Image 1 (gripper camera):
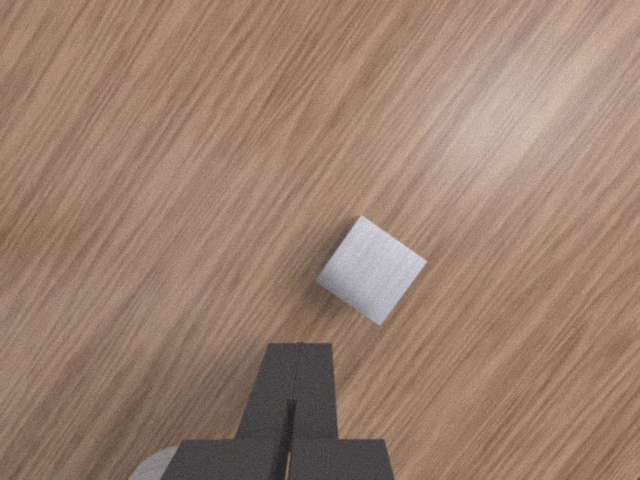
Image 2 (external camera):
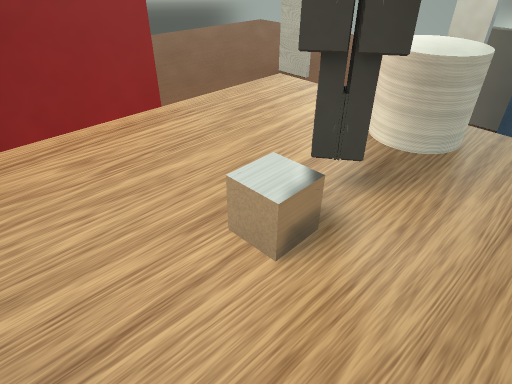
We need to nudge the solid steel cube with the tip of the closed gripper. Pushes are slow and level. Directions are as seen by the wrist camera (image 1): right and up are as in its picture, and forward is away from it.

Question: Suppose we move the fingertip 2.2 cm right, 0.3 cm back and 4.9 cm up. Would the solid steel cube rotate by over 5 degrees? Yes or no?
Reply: Yes
